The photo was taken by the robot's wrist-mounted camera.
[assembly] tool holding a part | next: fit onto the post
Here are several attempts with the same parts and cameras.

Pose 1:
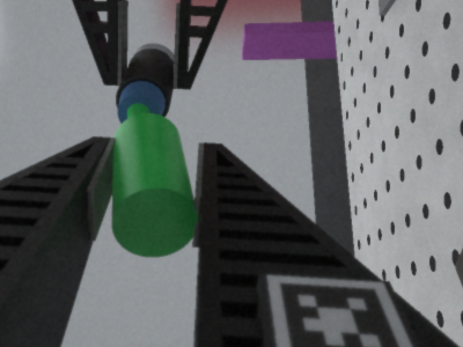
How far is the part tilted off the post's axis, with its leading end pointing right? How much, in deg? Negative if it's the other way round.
-9
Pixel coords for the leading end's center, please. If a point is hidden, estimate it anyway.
(147, 143)

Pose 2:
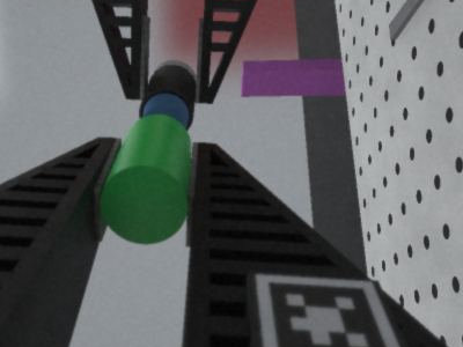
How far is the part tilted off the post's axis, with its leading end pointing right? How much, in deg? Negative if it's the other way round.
0
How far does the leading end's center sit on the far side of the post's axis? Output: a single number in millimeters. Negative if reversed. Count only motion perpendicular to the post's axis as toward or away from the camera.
0
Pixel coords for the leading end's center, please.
(158, 146)

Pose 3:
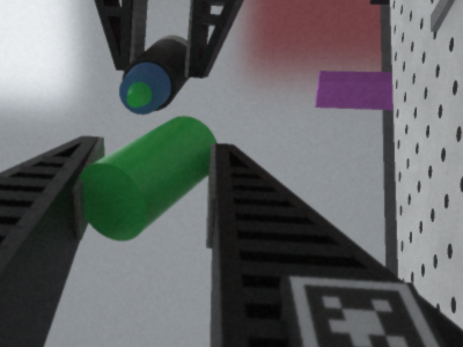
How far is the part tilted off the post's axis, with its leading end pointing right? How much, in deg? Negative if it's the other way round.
16
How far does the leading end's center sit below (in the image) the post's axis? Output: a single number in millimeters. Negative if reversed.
10
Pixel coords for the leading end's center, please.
(188, 148)

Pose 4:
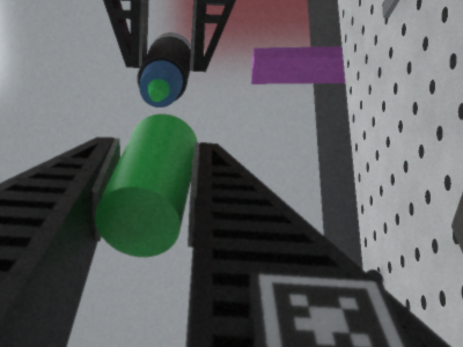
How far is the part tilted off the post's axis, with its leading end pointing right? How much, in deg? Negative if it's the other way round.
2
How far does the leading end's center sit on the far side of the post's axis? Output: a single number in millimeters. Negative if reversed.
1
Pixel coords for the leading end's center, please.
(164, 144)

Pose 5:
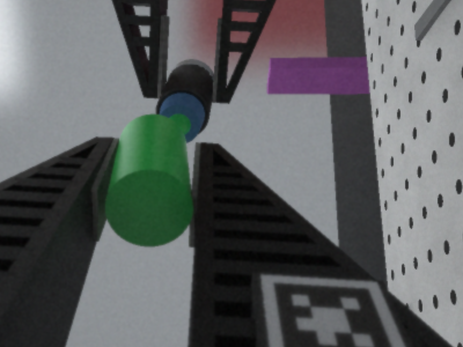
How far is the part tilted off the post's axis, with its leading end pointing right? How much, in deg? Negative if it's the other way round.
-7
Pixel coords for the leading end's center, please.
(152, 145)

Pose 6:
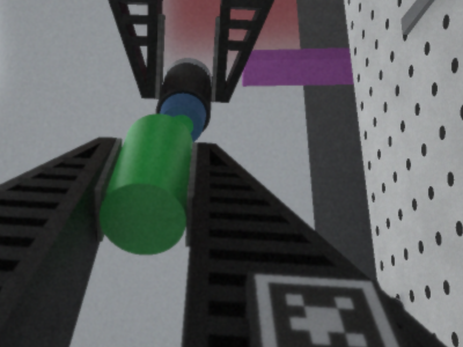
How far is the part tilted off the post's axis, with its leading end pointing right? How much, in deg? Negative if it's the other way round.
0
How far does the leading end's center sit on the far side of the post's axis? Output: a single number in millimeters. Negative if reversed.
0
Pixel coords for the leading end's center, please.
(159, 144)
